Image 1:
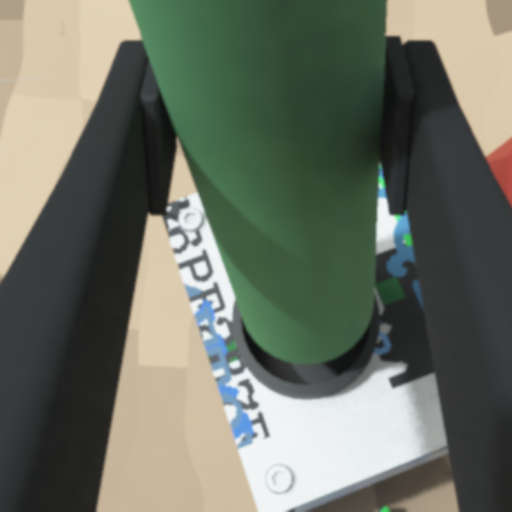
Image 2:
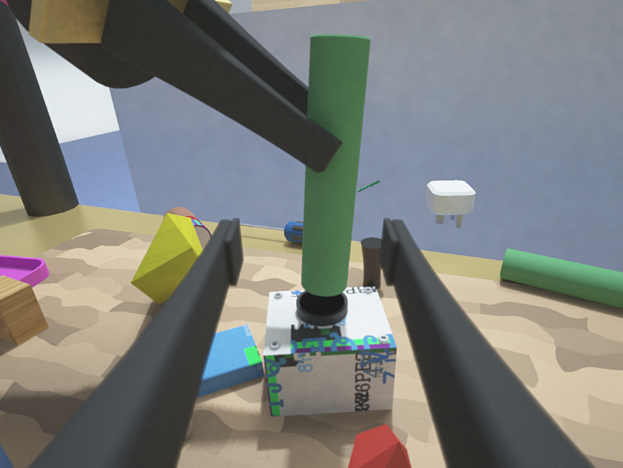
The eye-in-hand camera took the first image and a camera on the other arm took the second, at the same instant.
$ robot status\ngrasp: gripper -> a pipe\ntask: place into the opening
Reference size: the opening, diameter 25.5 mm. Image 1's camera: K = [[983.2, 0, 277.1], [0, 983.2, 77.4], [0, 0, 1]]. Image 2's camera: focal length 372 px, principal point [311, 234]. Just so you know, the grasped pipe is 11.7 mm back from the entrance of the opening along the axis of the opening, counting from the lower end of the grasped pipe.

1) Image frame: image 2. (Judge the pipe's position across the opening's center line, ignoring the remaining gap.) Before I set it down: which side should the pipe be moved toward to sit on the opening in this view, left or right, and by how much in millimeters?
Left, 1.4 millimeters
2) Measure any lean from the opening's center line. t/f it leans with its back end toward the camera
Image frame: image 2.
false
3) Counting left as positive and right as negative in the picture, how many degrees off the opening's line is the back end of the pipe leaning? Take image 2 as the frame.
-5°
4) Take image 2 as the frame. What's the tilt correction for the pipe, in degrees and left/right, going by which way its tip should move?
5° right
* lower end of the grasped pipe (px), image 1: [306, 296]
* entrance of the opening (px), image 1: [305, 318]
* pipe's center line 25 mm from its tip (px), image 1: [299, 249]
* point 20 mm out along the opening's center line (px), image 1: [306, 293]
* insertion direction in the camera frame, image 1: [0.02, 0.43, 0.90]
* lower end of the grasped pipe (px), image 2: [323, 283]
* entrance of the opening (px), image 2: [321, 300]
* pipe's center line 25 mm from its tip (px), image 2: [326, 241]
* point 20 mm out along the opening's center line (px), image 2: [320, 269]
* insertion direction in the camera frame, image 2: [0.04, 0.90, 0.43]
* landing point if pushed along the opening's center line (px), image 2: [324, 301]
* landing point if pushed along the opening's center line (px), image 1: [306, 310]
